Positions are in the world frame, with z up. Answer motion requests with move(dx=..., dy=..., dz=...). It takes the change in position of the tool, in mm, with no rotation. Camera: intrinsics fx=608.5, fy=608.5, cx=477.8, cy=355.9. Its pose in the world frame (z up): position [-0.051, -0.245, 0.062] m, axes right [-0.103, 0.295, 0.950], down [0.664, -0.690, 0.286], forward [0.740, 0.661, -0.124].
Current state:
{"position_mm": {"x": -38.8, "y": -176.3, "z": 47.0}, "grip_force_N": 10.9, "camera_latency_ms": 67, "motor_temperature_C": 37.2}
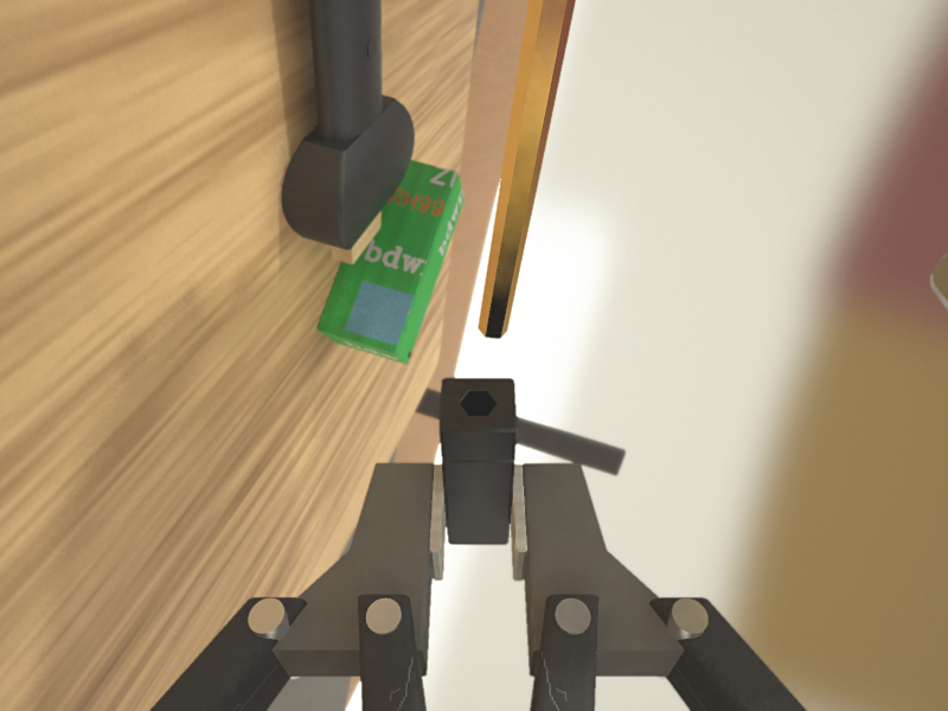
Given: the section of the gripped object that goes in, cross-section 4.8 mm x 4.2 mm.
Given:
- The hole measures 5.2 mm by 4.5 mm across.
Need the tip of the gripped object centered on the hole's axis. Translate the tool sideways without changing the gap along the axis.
move(dx=-0.2, dy=-13.3, dz=1.8)
